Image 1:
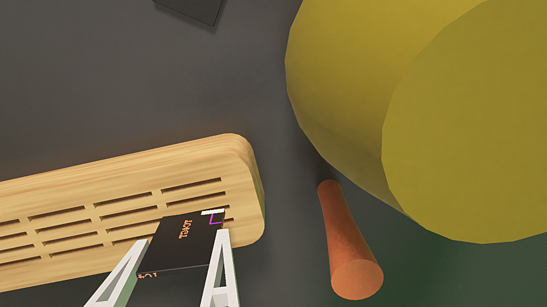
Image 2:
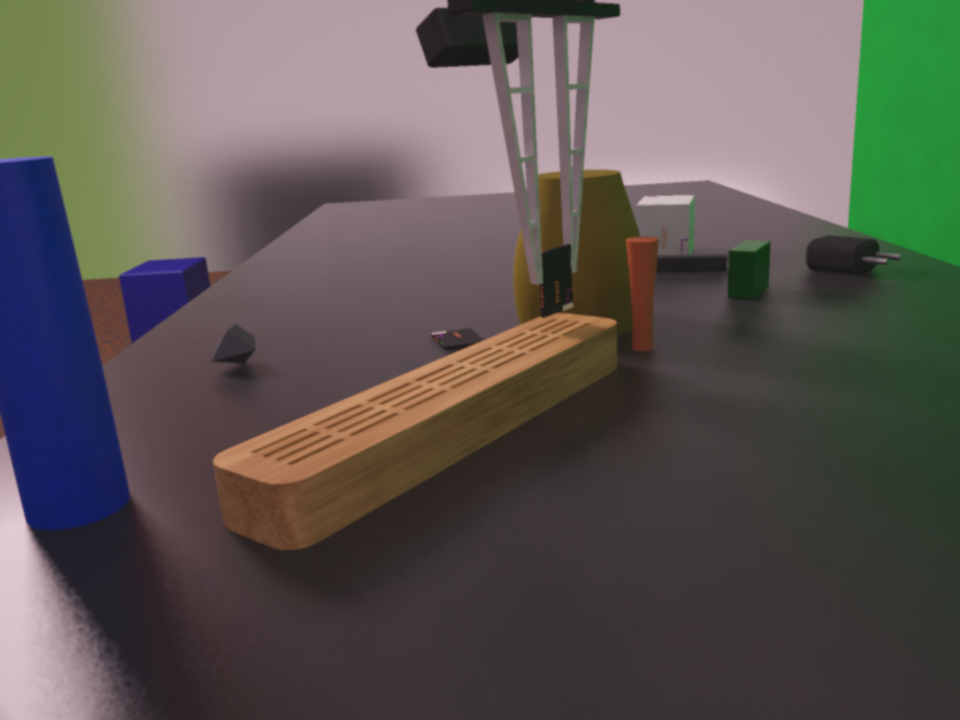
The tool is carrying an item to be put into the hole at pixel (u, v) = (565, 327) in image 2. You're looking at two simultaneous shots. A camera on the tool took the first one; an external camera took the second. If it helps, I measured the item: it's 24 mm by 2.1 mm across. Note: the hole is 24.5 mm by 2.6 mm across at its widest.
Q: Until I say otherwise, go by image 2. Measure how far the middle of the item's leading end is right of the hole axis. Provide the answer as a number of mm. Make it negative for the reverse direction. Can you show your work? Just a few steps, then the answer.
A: Leading end at (557, 312), hole at (565, 327)
Gap along the axis ≈ 7.3 mm
Pushed straight in, it lands at (557, 326)
Its miss has a component of 7.1 px left
Scale that way ≈ 2.03 px/mm
Offset = 7.1 / 2.03 = 3.5 mm
=> -3.5

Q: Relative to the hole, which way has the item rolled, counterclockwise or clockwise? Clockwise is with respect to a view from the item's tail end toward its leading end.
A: clockwise

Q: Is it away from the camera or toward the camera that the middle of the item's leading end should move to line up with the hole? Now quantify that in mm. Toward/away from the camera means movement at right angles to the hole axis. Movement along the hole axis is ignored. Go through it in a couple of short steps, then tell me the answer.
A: Image 2: leading end at (557, 312), hole at (565, 327)
Image 1: leading end at (194, 214), hole at (200, 213)
Let g be the gap along the axis, d the offset away from image 2's camera, and s the offset to the right in image 2
s ≈ -3.5 mm
In image 2 it looks 7.6 mm out along the axis: 0.96 g + 0.27 d = 7.6
In image 1 it looks 1.2 mm out along the axis: 0.56 g - 0.74 d + 0.37 s = 1.2
Solving: g = 7.3 mm, d = 2.2 mm
=> toward, 2.2 mm

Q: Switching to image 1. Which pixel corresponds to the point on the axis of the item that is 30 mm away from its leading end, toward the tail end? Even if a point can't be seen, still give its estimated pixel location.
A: (176, 267)

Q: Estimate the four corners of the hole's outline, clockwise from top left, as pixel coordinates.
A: (170, 216), (229, 204), (230, 209), (172, 221)

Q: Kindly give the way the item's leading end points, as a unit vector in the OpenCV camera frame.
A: [-0.01, -0.39, 0.92]

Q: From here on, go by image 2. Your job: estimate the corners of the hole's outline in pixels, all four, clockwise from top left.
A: (549, 333), (575, 321), (580, 321), (553, 334)

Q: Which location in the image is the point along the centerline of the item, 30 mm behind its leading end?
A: (554, 252)

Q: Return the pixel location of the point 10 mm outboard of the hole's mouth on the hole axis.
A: (564, 307)

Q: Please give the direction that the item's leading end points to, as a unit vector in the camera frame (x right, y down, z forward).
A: [0.07, 0.95, 0.29]

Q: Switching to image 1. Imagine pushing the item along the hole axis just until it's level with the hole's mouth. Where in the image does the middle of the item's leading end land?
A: (197, 204)

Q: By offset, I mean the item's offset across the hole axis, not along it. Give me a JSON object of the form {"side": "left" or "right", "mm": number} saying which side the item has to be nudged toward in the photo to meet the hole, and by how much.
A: {"side": "right", "mm": 2.2}
